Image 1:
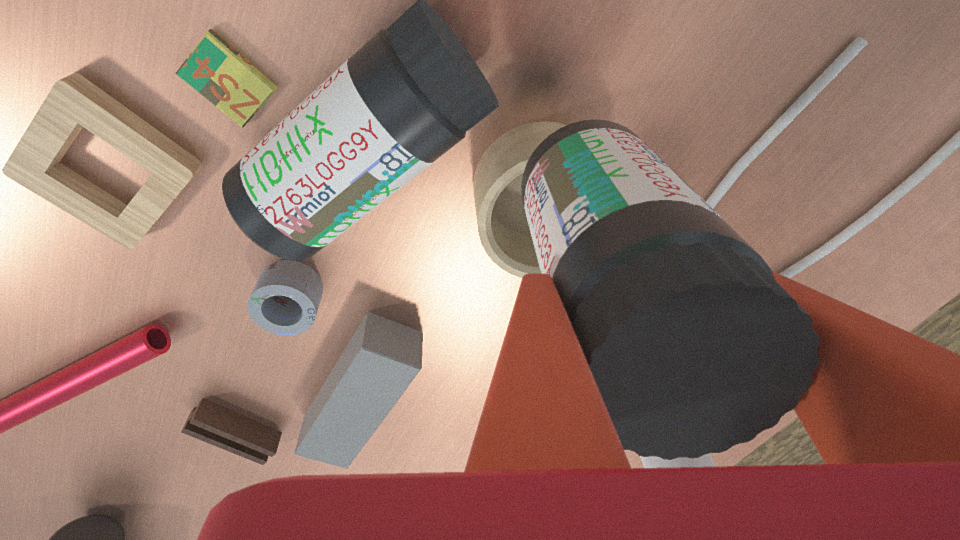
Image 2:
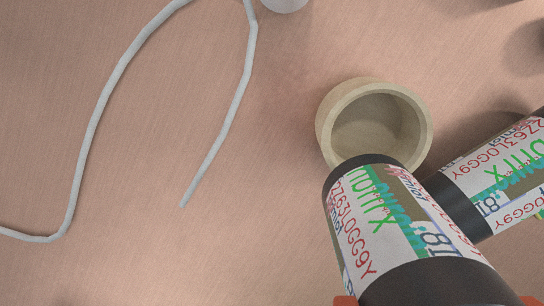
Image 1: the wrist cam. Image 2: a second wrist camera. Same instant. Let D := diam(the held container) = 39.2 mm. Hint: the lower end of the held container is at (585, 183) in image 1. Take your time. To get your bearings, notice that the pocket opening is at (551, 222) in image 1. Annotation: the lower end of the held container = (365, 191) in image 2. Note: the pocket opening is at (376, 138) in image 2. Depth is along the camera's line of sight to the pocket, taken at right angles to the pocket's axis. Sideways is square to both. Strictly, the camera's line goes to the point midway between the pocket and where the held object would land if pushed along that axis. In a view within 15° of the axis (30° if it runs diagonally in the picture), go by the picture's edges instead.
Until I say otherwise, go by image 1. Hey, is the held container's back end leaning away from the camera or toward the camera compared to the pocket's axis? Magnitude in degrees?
toward, 5°
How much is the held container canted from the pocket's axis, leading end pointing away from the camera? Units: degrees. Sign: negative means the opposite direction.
5
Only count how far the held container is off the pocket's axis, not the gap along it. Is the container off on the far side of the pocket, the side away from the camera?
No
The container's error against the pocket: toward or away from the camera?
Toward
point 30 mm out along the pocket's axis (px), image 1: (569, 274)
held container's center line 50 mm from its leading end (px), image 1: (633, 267)
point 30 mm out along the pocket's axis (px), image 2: (401, 162)
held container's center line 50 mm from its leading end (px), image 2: (414, 284)
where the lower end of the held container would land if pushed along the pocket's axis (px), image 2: (358, 179)
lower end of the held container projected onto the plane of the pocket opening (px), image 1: (576, 165)
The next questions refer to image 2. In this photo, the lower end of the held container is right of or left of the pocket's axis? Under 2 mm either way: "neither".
left
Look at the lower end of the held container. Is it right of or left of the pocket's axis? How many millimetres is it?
left, 6.1 mm
